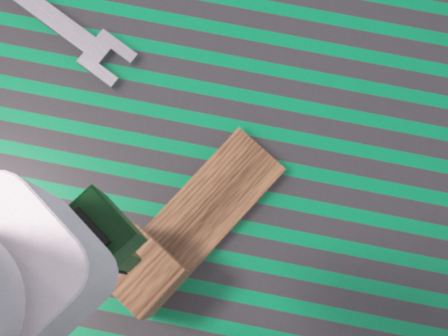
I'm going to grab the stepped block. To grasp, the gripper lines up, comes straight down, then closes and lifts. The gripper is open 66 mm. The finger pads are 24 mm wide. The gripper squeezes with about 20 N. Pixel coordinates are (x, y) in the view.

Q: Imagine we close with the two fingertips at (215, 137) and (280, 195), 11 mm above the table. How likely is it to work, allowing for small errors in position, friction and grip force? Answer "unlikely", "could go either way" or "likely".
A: could go either way
